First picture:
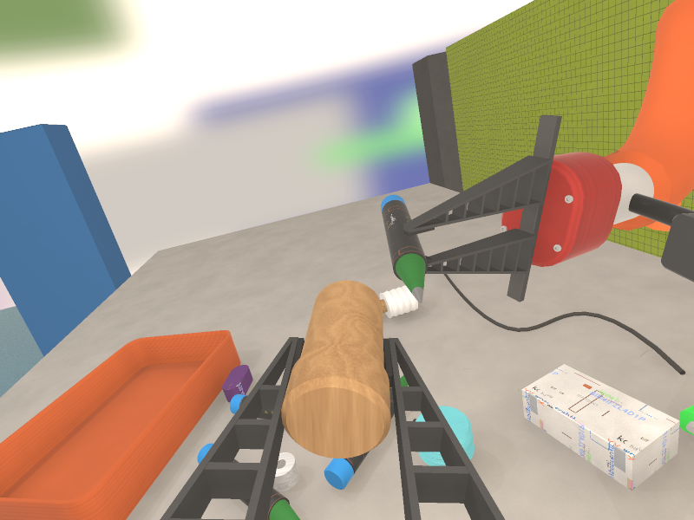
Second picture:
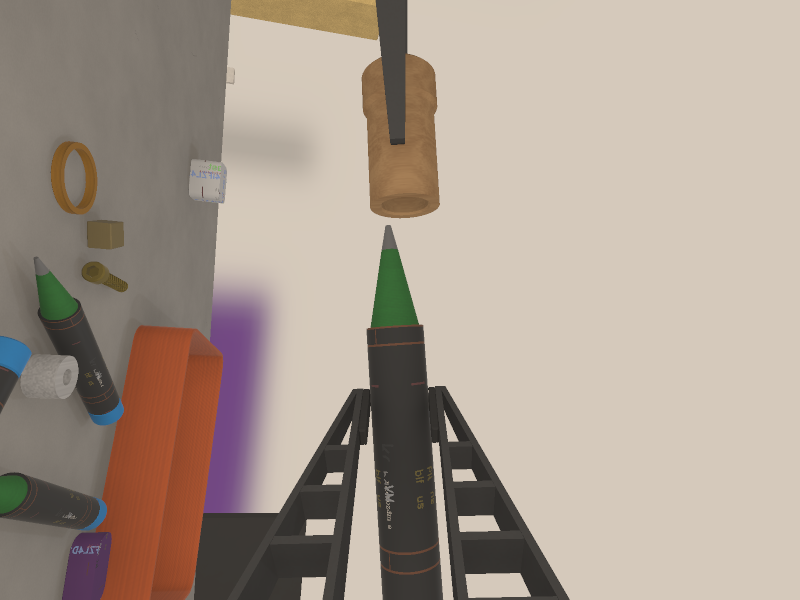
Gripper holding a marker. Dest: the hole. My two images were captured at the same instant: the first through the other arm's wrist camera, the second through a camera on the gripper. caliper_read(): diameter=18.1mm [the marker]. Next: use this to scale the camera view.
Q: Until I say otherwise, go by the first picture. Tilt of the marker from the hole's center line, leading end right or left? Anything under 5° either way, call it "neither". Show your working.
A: Leading end at [420, 301]
50 mm back along its center line: [406, 252]
If it were straight, that would be at [411, 254]
The difference has a component of 5.1 px left
At about 1.82 px/mm, that's 5.1 / 1.82 = 2.8 mm
Its tail end leans asin(2.8 / 50) = 3° that way, so its leading end points right
Answer: neither

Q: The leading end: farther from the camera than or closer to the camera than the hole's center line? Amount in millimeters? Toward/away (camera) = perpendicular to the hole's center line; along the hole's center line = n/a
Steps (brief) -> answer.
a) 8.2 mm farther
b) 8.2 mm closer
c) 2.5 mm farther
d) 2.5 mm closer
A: The first picture: leading end at [420, 301], hole at [348, 310]
The second picture: leading end at [388, 225], hole at [404, 206]
Let g be the gap along the axis, d the offset away from the first picture's camera, and s the offset to the right in the first picture
s ≈ 30.6 mm
In the first picture it looks 7.6 mm out along the axis: 0.55 g - 0.82 d + 0.15 s = 7.6
In the second picture it looks 5.8 mm out along the axis: 0.94 g - 0.02 d - 0.35 s = 5.8
Solving: g = 17.7 mm, d = 8.2 mm
Answer: a

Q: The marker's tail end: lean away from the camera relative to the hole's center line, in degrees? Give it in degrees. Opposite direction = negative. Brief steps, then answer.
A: Leading end at [420, 301]
50 mm back along its center line: [406, 252]
If it were straight, that would be at [411, 254]
The difference has a component of 1.9 px closer to the camera
At about 1.63 px/mm, that's 1.9 / 1.63 = 1.2 mm
Its tail end leans asin(1.2 / 50) = 1° that way, so its leading end points farther from the camera
Answer: -1
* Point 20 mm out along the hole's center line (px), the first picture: [350, 286]
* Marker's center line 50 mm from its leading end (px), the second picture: [398, 381]
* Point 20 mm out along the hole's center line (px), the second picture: [407, 255]
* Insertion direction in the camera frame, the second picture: [-0.05, -0.99, 0.16]
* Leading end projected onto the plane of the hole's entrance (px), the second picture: [385, 173]
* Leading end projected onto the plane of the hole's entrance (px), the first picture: [424, 324]

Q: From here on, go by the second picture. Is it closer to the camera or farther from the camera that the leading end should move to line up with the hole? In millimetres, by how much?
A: Farther, 30.9 mm

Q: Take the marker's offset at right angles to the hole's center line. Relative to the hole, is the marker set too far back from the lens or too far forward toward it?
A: Too far forward toward the lens, 30.9 mm.

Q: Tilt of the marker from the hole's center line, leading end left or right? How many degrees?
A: Left, 1°

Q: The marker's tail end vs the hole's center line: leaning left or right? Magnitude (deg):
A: Right, 1°
